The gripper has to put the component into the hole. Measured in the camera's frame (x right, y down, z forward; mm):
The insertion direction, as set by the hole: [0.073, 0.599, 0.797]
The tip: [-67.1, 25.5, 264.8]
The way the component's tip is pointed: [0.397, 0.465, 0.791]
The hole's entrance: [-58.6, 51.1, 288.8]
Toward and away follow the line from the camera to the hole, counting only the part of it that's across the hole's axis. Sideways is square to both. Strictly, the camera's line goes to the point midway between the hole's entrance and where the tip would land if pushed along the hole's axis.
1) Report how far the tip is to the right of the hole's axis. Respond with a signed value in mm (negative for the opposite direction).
-2.1
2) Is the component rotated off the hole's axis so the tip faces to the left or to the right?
Right
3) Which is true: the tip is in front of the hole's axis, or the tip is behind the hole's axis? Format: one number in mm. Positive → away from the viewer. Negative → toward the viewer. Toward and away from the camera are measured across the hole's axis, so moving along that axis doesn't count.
+8.3
